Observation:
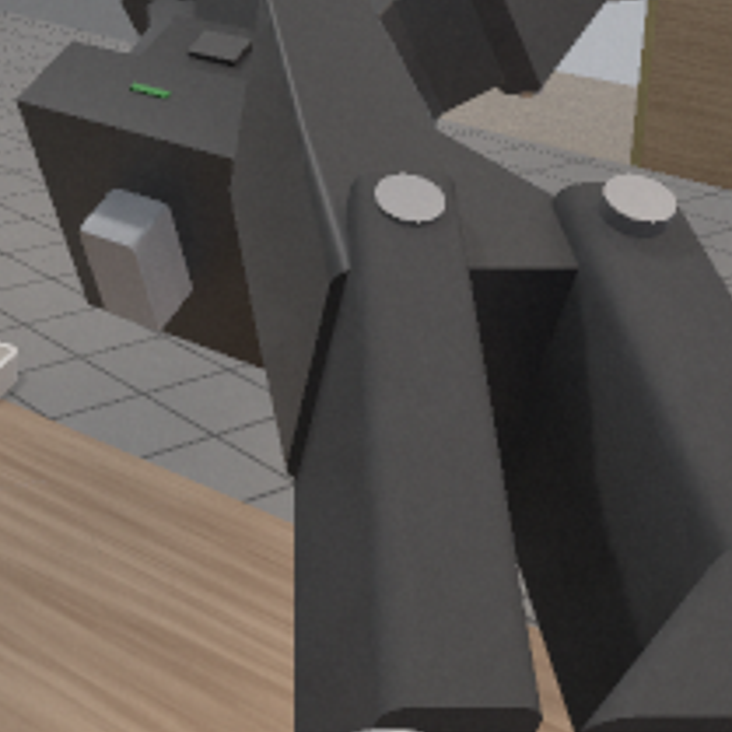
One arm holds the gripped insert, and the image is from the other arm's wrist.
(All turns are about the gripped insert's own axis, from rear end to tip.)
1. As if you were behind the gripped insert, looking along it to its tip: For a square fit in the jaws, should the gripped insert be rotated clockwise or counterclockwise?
clockwise
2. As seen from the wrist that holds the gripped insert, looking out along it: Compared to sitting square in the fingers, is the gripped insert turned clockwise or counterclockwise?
counterclockwise
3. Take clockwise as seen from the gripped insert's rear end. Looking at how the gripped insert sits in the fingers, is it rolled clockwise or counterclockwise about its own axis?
counterclockwise
